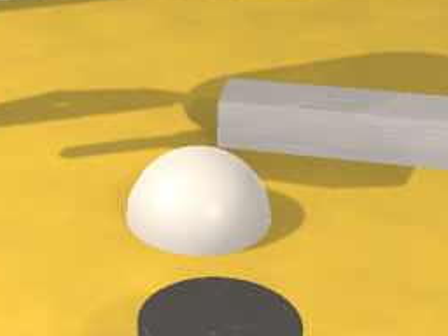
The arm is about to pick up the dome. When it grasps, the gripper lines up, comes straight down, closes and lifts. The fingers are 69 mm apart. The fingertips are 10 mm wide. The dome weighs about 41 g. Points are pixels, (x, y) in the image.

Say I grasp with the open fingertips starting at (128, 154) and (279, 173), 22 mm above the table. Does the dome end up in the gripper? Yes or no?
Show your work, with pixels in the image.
Way in: clear.
The fingers overlap it by 10 mm from their tips.
They meet a corner or a slope.
That's too steep for friction to hold.
Answer: No
